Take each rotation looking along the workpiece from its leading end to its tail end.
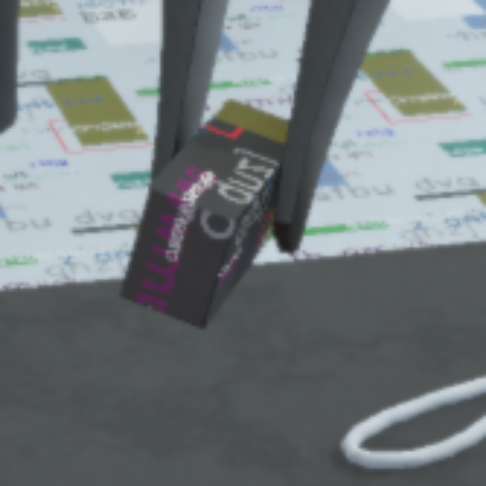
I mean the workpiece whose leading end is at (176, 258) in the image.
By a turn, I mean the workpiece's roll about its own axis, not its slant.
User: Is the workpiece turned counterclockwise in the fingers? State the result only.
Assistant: no

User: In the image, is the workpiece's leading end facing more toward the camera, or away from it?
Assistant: toward

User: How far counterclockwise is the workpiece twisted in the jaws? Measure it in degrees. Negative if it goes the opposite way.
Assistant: -12
